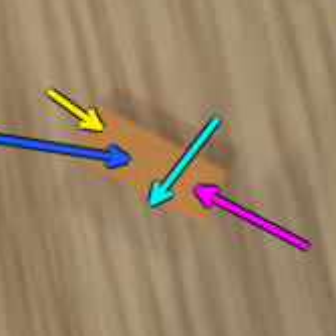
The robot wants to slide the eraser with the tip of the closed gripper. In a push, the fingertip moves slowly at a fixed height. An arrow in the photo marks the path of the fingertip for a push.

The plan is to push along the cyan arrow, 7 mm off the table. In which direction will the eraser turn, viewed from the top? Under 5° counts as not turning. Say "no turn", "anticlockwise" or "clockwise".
clockwise
